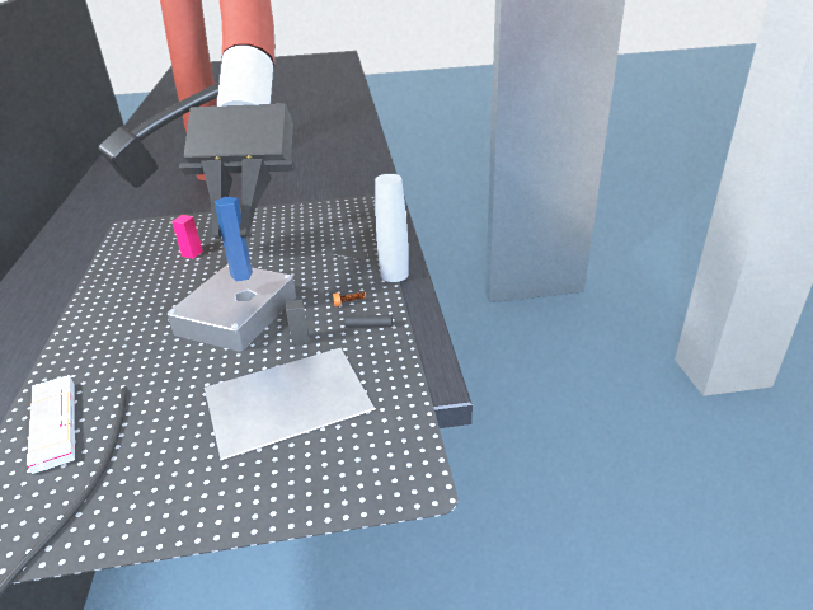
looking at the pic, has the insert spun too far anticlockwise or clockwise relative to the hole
anticlockwise

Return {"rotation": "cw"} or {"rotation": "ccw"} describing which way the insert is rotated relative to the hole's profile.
{"rotation": "ccw"}

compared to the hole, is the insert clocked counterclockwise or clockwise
counterclockwise
